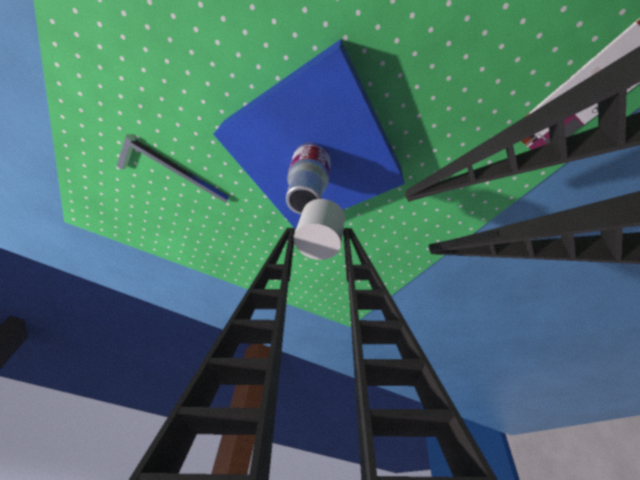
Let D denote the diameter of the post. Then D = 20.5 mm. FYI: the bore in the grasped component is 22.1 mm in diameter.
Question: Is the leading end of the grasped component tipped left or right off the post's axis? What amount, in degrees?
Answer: right, 5°

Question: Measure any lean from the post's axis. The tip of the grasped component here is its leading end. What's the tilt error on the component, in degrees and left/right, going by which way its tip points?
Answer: 5° right

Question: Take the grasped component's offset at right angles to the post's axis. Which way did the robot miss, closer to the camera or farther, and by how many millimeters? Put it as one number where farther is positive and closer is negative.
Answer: +5.0 mm

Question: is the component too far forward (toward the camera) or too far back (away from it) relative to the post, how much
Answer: too far back, 5.0 mm

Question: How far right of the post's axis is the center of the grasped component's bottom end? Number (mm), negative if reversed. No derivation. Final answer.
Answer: 13.1

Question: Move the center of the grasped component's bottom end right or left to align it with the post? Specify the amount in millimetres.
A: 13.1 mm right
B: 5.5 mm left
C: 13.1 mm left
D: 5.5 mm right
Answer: C
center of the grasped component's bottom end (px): (323, 216)
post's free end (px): (303, 201)
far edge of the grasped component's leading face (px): (320, 232)
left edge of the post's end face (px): (286, 198)
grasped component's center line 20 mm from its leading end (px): (317, 239)
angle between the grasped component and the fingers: 9°
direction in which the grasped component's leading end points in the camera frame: [0.17, -0.65, 0.74]
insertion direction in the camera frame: [0.09, -0.70, 0.71]
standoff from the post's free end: 4.6 mm
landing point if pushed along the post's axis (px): (324, 212)
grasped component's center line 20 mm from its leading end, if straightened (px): (320, 241)
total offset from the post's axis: 14.0 mm
